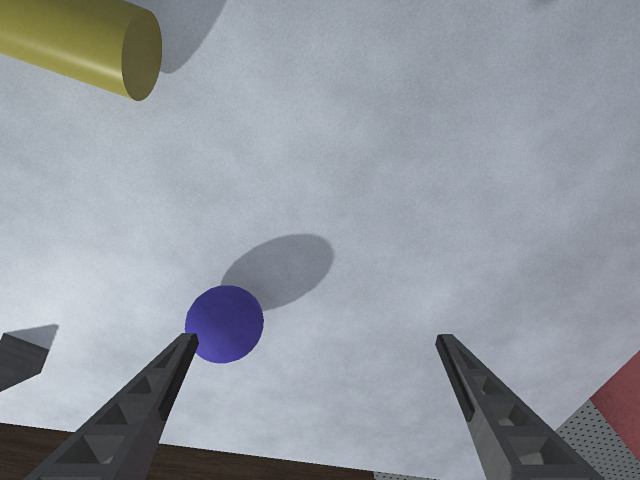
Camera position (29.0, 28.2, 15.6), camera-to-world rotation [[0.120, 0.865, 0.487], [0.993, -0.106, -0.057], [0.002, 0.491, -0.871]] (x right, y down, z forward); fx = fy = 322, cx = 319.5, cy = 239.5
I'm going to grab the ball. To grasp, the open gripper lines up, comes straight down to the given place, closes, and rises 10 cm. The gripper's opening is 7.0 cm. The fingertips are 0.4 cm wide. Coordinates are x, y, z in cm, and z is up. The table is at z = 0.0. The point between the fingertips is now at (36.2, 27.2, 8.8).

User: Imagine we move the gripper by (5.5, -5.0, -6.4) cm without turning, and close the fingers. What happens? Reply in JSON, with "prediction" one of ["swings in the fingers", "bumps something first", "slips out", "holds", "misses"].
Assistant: {"prediction": "holds"}
